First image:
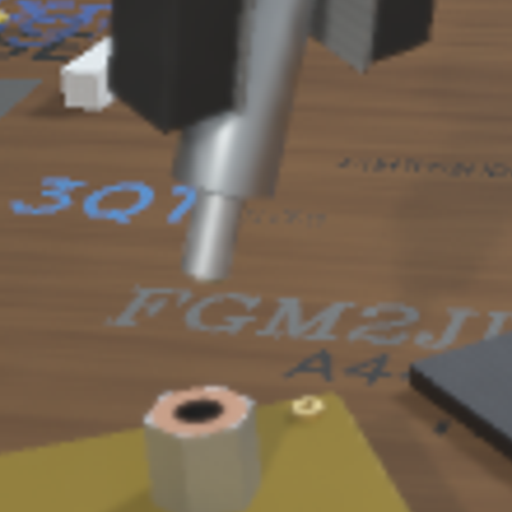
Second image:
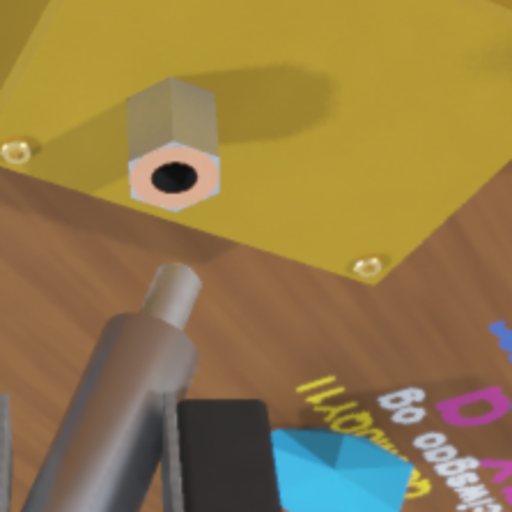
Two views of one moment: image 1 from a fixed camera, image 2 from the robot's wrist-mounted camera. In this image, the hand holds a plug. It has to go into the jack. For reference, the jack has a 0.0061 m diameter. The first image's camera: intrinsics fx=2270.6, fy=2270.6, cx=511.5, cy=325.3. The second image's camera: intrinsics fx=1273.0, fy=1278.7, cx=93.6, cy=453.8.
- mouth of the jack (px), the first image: (199, 411)
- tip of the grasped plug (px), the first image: (203, 280)
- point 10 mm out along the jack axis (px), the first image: (191, 334)
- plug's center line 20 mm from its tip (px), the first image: (238, 106)
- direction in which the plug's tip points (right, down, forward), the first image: [-0.22, 0.96, 0.19]
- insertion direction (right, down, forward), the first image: [0.03, 0.90, 0.44]
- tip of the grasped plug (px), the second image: (181, 274)
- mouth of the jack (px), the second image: (174, 177)
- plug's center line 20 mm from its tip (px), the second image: (123, 409)
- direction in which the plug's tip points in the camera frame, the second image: [0.35, -0.81, 0.46]
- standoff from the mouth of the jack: 18 mm
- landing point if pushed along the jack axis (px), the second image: (175, 159)
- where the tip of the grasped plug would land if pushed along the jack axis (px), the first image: (216, 420)

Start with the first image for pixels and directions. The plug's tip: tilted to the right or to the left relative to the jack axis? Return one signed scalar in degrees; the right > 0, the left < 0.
-17

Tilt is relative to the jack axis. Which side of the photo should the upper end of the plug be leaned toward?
The left.

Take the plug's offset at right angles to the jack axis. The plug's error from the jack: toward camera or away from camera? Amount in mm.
Toward camera, 3 mm.

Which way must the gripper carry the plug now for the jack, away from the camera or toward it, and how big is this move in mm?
Away from the camera, 3 mm.

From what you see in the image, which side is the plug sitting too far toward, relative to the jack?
The right

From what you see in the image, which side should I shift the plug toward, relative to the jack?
The left

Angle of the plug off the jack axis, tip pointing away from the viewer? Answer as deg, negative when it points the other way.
-12

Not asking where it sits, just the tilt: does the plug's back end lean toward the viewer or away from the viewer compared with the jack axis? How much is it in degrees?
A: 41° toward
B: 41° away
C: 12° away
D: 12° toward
C
